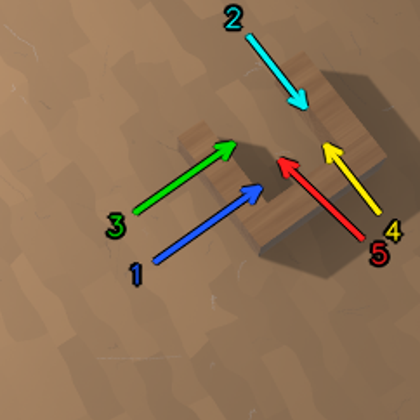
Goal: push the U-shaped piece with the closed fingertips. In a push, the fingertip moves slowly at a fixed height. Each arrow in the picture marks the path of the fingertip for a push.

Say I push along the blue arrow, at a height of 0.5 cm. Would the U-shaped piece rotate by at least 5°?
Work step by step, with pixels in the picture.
The push goes from [155, 261] to [259, 188].
In the picture, it goes mostly right.
The center of mass is at [288, 163]. Projected to the push's height, it's at [287, 167].
The push's line passes through the center of mass.
Pushing right, through the center of mass, slides it with almost no turn.
Answer: No
